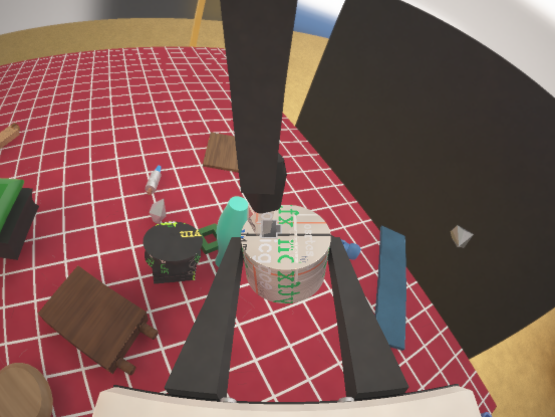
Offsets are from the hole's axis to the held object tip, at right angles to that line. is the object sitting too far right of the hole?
no
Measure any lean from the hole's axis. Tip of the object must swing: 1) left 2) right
2
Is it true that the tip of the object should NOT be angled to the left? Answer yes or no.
yes
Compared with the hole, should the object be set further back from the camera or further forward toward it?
Further back
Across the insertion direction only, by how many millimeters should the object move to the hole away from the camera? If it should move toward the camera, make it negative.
+10 mm
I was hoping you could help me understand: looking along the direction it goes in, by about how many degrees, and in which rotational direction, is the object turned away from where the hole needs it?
27° counterclockwise
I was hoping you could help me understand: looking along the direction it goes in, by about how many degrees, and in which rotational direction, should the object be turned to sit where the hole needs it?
27° clockwise
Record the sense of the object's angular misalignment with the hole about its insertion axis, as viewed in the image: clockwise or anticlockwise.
anticlockwise
